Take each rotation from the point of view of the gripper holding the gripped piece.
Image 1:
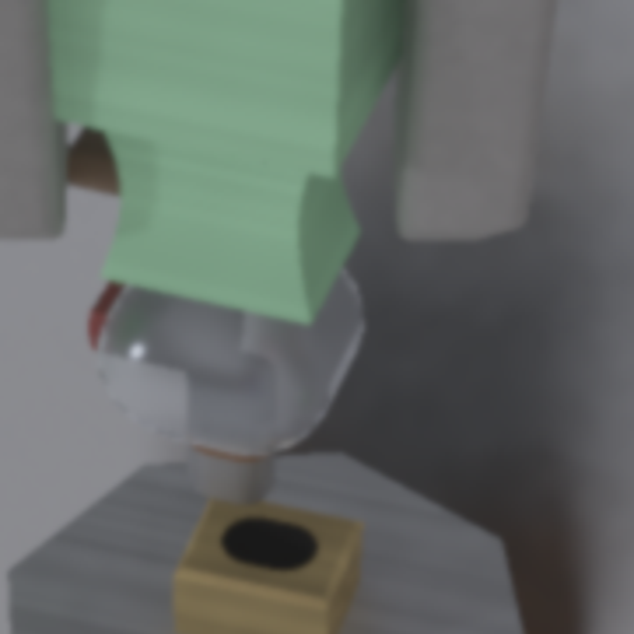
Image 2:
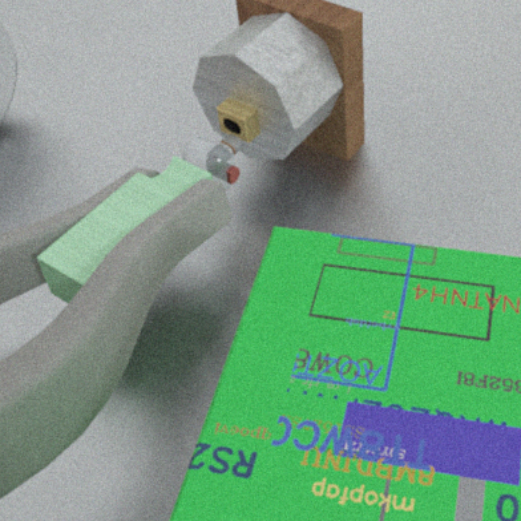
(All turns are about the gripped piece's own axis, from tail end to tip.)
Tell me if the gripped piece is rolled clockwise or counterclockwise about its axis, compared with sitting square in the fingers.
clockwise
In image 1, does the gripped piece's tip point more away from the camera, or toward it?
away
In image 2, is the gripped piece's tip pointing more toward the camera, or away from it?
away
